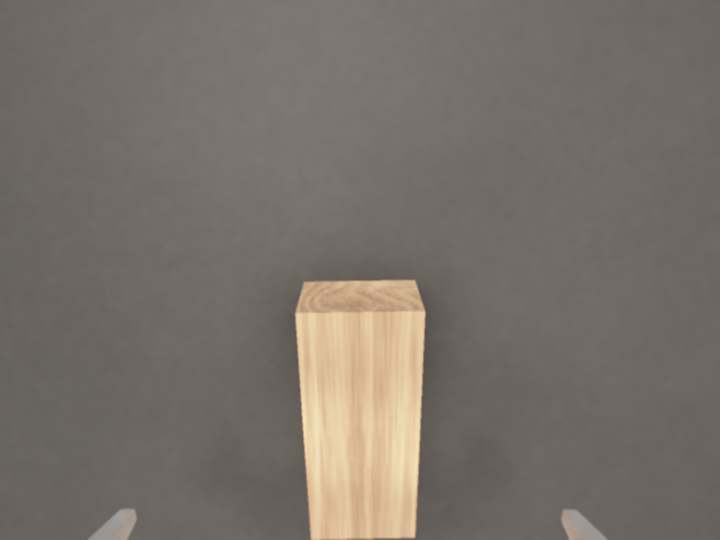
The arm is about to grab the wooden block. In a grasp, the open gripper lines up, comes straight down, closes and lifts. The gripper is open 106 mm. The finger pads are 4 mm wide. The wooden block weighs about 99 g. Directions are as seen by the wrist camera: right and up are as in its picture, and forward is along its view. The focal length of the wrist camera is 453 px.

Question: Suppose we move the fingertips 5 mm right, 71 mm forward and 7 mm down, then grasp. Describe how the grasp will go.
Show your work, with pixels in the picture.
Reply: Open fingertips: (235, 436) and (496, 437)
Their height above the table: 33 mm
Way in: clear.
Between the pads: nothing. They close 2 mm short of it.
Answer: The fingers miss it, and close on air.

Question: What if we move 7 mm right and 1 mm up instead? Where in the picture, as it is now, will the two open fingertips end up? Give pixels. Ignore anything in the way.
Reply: (165, 509) and (591, 510)

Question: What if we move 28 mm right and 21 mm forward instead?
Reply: (264, 475) and (623, 476)

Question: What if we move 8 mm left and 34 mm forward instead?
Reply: (162, 457) and (491, 458)

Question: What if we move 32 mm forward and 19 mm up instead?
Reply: (186, 397) and (517, 399)

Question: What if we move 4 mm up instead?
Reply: (135, 498) and (562, 499)
